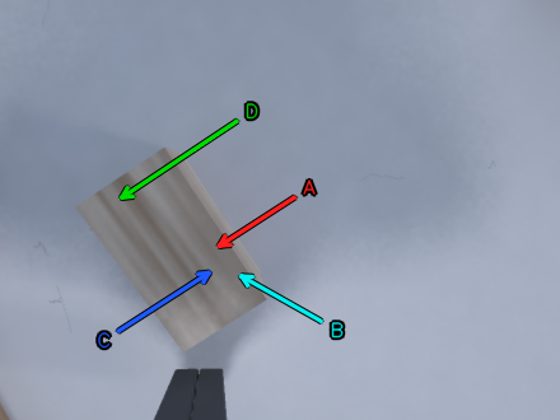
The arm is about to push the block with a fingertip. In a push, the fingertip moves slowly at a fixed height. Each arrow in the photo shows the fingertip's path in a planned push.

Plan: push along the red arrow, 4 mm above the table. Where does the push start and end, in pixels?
From [294, 197] to [219, 245]

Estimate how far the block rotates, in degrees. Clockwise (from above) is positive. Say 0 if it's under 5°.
33
